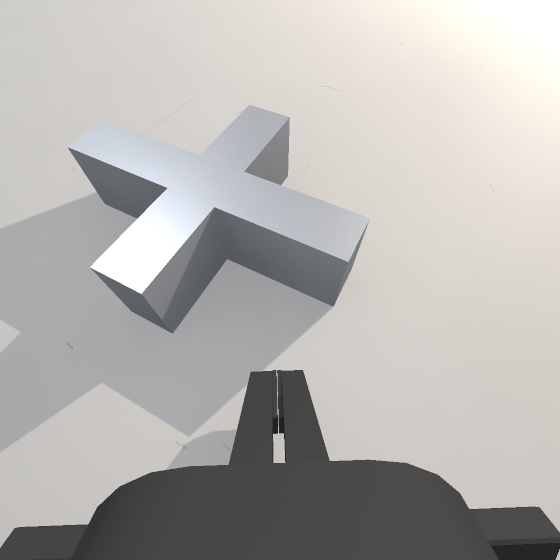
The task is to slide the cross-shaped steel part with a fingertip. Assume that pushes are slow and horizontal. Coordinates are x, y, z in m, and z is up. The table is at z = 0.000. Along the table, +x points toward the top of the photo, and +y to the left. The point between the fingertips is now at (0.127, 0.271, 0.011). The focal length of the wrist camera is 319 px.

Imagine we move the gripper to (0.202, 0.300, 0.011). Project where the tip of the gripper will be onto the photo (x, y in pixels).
(215, 210)

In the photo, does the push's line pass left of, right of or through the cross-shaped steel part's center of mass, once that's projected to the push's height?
Through it

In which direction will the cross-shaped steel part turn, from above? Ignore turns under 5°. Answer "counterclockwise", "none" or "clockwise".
none

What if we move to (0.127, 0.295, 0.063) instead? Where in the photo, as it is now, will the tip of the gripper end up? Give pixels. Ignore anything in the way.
(155, 312)
